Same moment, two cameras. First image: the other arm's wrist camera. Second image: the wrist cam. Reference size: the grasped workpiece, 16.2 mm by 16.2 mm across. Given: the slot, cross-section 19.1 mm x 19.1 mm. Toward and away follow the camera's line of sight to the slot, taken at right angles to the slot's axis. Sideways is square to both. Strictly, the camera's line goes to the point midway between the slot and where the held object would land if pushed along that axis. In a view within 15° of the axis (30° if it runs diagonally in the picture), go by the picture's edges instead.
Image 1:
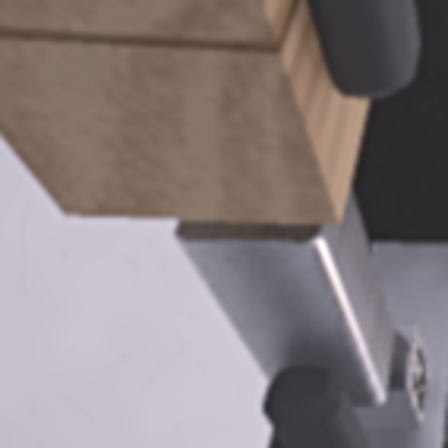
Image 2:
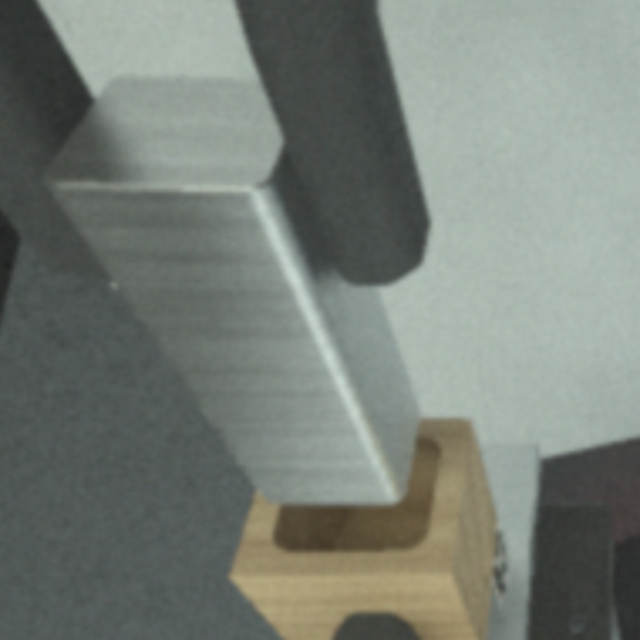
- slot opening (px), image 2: [360, 491]
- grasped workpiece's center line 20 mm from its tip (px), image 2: [275, 311]
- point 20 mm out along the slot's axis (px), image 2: [299, 370]

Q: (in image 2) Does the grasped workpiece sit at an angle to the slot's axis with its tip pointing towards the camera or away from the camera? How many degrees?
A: 0 degrees
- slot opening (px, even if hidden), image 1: [236, 134]
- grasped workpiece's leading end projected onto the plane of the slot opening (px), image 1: [236, 138]
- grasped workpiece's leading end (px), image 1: [260, 191]

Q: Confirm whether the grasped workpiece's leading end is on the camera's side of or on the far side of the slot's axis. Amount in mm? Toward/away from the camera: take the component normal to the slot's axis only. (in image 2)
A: 0.4 mm to the camera's side
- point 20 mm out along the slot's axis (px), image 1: [293, 260]
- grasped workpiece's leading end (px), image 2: [345, 452]
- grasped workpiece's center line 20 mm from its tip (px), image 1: [310, 299]
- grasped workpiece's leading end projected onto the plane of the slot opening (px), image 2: [365, 492]
